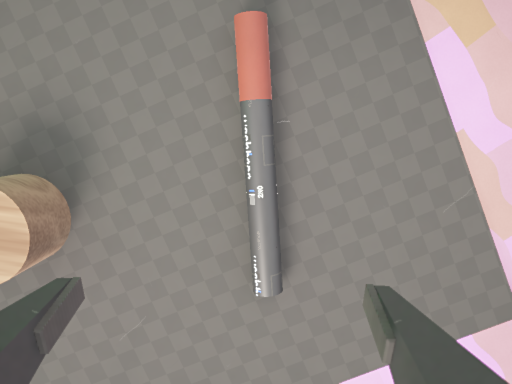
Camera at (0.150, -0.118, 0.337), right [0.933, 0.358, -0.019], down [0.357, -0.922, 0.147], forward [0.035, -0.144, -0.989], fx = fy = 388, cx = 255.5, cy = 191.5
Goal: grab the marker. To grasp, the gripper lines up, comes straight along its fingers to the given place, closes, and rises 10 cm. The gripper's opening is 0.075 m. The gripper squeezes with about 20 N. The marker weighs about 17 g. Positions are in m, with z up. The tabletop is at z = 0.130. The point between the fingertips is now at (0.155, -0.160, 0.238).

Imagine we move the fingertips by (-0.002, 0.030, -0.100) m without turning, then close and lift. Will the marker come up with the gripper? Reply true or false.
true

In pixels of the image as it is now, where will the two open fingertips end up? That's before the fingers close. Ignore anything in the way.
(186, 157) and (333, 159)

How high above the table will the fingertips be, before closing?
0.008 m

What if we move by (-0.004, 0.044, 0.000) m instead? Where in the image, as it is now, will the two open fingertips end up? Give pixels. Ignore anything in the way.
(120, 125) and (420, 130)

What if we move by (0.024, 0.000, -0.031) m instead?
(189, 276) and (404, 281)

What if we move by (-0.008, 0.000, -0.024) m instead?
(92, 250) and (321, 255)

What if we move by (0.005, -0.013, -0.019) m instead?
(114, 306) and (346, 312)
